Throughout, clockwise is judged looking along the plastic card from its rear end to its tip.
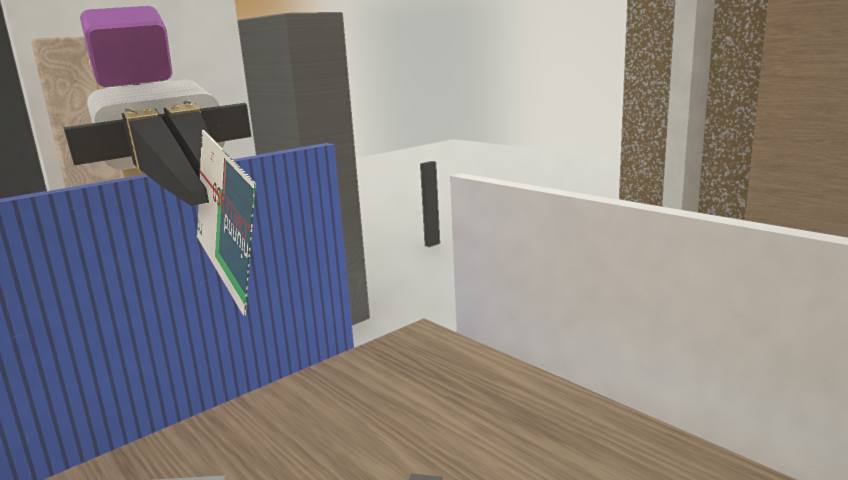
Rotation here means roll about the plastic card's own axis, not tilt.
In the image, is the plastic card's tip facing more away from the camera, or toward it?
toward

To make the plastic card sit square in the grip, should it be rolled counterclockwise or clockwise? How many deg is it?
12° clockwise

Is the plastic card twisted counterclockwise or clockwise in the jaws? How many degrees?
12° counterclockwise
